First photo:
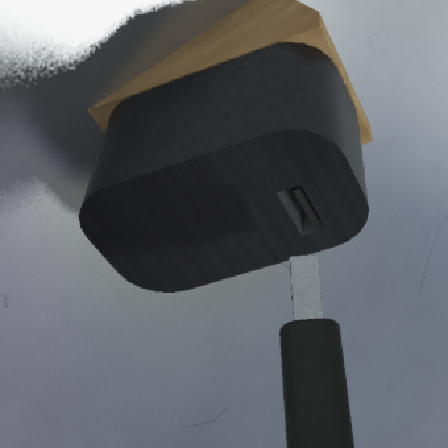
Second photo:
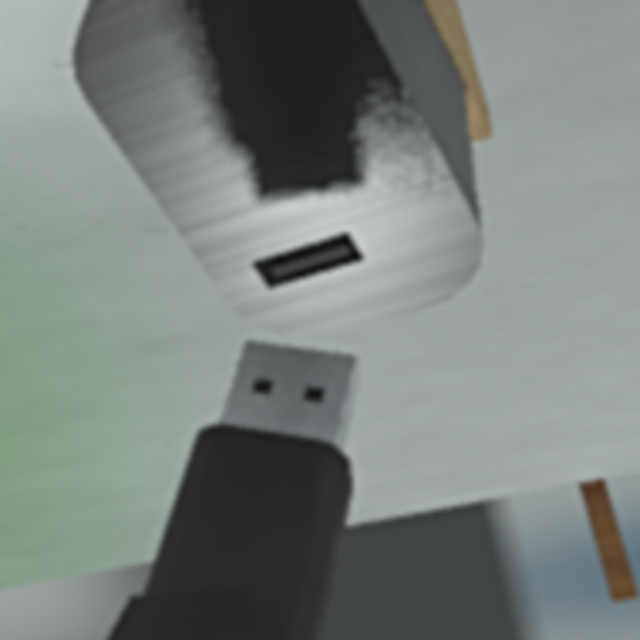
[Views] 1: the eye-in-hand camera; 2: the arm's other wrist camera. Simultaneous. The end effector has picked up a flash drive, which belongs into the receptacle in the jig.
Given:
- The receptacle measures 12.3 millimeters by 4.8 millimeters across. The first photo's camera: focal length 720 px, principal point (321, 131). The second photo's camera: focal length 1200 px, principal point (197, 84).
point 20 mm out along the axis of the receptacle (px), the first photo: (303, 298)
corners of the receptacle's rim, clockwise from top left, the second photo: (249, 261), (348, 230), (366, 260), (268, 289)
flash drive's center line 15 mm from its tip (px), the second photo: (268, 484)
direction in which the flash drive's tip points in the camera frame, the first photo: [-0.10, -0.75, 0.65]
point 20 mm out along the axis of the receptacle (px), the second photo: (299, 399)
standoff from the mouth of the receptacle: 14.7 mm
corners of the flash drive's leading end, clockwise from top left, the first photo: (289, 255), (316, 253), (316, 289), (290, 291)
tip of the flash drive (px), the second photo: (302, 359)
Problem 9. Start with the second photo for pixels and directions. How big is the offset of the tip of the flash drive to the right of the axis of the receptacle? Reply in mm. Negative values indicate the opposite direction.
0.0
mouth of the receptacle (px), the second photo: (307, 261)
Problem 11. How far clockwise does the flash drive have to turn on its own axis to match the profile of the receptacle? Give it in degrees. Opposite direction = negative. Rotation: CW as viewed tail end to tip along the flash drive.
-21
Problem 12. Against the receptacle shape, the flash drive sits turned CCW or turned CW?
CW
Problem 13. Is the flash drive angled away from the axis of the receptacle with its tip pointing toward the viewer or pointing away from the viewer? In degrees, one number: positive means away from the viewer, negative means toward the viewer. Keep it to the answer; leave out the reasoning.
-5
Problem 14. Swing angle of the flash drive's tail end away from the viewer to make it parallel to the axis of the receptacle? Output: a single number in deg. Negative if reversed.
-5
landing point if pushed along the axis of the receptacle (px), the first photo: (302, 211)
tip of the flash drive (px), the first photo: (303, 272)
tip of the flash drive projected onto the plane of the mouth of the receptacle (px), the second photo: (307, 261)
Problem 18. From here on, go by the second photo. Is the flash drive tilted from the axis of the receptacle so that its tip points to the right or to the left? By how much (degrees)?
10 degrees right
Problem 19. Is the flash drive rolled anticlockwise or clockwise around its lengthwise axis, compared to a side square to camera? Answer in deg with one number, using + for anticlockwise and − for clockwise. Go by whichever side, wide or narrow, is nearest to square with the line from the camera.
14
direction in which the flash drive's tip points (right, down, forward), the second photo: [0.28, -0.62, 0.73]
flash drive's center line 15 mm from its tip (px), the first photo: (311, 357)
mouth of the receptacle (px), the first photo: (301, 211)
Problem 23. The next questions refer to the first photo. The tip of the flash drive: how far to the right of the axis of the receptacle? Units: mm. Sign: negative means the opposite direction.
0.1
